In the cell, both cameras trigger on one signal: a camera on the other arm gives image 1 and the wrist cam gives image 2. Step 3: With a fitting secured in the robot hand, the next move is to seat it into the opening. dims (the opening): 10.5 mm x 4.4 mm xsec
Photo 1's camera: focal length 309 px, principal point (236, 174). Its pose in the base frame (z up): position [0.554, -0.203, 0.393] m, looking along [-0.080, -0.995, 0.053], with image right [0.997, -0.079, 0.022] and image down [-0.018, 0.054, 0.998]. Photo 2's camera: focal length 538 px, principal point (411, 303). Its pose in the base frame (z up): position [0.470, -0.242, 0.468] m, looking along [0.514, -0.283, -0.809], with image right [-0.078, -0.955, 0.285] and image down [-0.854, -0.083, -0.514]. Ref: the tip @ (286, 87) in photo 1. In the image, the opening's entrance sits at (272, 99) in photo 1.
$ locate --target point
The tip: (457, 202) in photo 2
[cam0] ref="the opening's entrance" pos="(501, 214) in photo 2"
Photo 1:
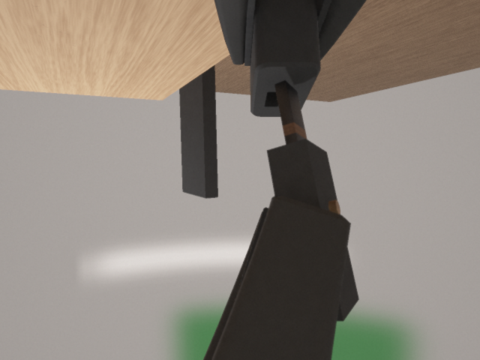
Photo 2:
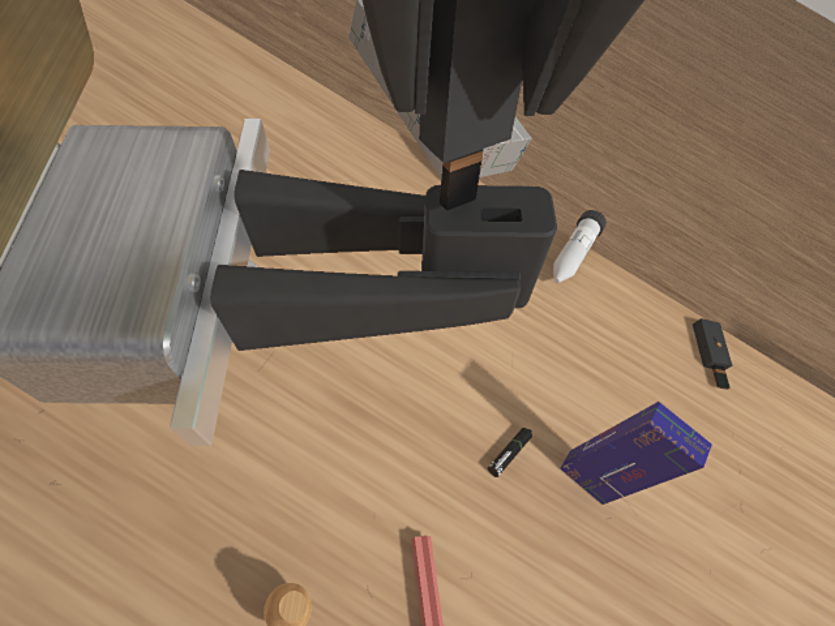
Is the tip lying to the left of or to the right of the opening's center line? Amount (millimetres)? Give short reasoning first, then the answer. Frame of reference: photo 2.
Tip at (457, 202), opening at (501, 214)
Gap along the axis ≈ 1.9 mm
Pushed straight in, it lands at (457, 207)
Its miss has a component of 44.9 px to the left
Scale that way ≈ 3.94 px/mm
Offset = 44.9 / 3.94 = 11.4 mm
=> 11.4 mm left

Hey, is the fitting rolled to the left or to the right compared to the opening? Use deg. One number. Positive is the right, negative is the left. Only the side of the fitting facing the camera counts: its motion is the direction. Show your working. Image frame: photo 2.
Across its tip, its midline runs from (443, 207) to (471, 196)
Matched to the opening, that would run from (440, 201) to (474, 202)
So it's rolled about 31° to the right
=> 31

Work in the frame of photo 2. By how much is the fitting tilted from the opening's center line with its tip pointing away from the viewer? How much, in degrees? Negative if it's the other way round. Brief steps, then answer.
If it were straight, the fitting would be seen about 42° from end-on
It's seen about 51° from end-on
Its tail end leans 51 - 42 = 9° away from the viewer, so its tip points toward the viewer
=> -9

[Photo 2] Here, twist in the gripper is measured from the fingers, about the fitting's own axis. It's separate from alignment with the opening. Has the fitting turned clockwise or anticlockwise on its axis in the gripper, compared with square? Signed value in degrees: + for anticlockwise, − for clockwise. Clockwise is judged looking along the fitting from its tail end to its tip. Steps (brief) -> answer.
Across its tip, its midline runs from (443, 207) to (471, 196)
Square in the fingers, that would run from (440, 201) to (474, 202)
So it's rolled about 31° anticlockwise
=> 31

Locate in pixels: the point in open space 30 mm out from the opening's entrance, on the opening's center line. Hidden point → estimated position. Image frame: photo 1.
(275, 195)

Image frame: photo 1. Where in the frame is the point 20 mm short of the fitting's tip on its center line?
(300, 157)

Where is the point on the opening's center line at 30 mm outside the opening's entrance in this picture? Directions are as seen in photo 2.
(524, 119)

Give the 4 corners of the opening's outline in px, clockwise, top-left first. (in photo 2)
(480, 207), (520, 208), (522, 221), (481, 221)

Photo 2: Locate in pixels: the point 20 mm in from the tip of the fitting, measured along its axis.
(465, 132)

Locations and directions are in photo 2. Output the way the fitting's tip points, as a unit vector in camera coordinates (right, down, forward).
[-0.03, 0.64, 0.77]

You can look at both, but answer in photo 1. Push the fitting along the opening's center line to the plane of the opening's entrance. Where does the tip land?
(285, 81)

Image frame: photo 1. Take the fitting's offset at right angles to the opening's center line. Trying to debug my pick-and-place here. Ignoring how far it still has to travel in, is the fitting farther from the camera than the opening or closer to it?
Closer

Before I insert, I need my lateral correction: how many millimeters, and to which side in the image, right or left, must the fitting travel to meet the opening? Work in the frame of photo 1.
4.0 mm, left

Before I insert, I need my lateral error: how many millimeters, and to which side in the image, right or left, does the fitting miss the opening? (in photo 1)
4.0 mm, right
